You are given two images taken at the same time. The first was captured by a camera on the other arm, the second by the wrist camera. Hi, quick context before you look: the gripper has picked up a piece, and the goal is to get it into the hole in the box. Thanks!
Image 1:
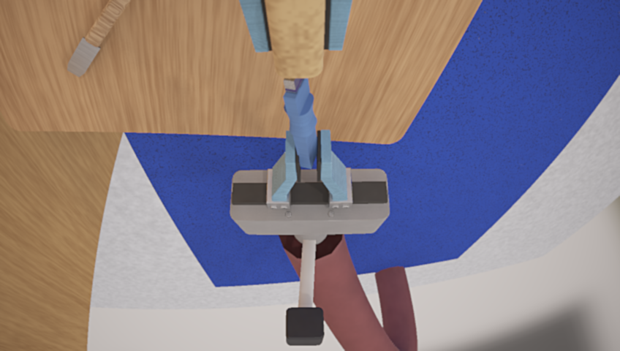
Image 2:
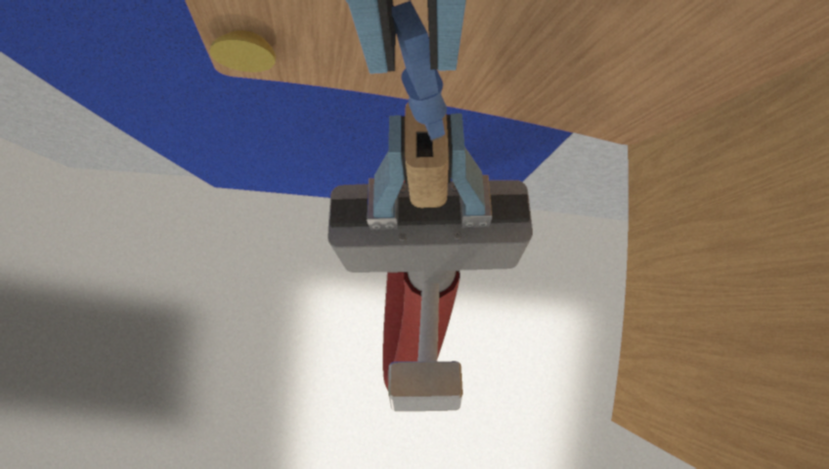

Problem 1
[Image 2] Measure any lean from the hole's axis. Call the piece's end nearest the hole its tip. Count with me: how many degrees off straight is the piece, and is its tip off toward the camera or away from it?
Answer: 8 degrees, away from the camera.

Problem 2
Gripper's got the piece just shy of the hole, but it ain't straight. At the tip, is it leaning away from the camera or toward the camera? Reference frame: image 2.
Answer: Away

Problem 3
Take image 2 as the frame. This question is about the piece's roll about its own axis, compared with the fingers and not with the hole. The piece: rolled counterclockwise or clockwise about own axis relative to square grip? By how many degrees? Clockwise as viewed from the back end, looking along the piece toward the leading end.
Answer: counterclockwise, 19°

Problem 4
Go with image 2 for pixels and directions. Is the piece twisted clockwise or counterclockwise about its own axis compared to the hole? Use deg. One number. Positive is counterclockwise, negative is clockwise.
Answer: 19

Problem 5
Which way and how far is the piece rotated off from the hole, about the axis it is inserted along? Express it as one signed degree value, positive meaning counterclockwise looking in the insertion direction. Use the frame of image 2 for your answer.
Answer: +19°

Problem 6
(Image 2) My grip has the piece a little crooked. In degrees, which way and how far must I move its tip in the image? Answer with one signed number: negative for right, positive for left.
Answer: 5°

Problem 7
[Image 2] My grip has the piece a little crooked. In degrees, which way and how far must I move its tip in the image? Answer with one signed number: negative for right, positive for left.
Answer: 5°
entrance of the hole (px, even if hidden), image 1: [301, 54]
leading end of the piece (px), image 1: [293, 72]
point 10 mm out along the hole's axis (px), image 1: [301, 70]
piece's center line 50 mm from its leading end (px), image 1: [305, 137]
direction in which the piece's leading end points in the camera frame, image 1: [-0.11, -0.49, -0.86]
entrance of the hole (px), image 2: [424, 144]
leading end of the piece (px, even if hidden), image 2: [432, 128]
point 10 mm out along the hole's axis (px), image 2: [423, 131]
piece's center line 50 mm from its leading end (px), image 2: [417, 61]
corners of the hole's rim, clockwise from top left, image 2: [416, 132], [431, 132], [432, 156], [417, 156]
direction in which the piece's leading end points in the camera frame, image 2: [0.15, 0.24, 0.96]
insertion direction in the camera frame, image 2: [0.06, 0.38, 0.92]
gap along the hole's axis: 11.5 mm
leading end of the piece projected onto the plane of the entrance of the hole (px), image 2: [433, 143]
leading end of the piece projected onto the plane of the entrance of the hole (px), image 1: [291, 55]

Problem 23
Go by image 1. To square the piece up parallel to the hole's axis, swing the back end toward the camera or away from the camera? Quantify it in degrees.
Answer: away, 8°

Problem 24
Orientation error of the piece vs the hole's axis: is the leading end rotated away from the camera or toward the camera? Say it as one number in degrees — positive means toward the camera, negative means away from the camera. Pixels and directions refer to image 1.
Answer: -8

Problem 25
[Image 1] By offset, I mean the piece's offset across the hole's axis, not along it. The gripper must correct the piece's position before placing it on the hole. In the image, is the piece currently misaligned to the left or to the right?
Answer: To the left

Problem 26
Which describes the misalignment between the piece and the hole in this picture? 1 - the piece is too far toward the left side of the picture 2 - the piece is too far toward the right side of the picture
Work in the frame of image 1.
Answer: 1
